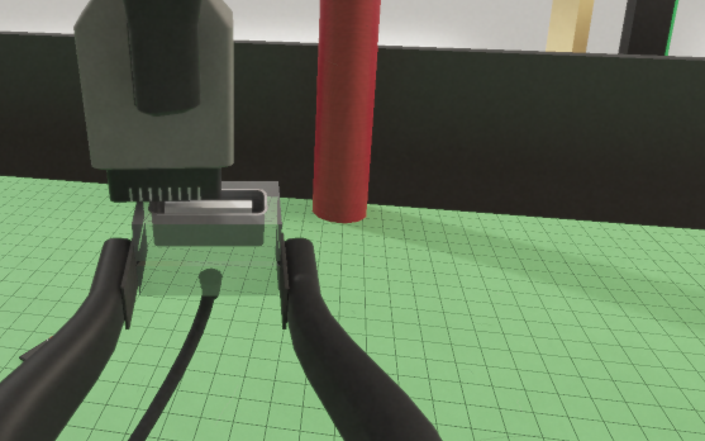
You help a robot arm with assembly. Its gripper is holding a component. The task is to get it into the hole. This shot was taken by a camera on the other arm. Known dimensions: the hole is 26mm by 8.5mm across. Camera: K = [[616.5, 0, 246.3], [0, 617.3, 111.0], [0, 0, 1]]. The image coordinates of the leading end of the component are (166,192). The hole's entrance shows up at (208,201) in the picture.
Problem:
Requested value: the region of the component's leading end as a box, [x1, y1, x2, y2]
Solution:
[109, 181, 221, 203]

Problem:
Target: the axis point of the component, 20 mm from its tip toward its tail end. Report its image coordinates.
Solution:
(161,116)

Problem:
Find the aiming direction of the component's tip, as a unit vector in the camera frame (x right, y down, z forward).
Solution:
[-0.01, 0.88, 0.48]

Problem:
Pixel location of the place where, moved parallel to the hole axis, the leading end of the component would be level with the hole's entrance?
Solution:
(167,199)

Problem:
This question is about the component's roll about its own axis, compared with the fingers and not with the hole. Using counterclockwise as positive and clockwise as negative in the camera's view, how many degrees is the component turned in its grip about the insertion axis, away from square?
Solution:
-13°

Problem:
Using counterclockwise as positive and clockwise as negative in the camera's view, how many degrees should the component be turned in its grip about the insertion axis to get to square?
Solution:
+13°

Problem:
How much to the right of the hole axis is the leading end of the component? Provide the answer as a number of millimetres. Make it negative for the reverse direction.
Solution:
-9.5

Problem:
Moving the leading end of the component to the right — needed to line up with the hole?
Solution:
Yes

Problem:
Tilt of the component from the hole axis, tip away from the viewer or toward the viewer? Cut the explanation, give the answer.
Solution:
Toward

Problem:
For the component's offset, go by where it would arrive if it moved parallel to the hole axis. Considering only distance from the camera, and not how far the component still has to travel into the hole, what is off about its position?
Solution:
It is too far from the camera

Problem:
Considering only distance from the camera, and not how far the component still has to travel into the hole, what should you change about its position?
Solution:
Move it closer to the camera
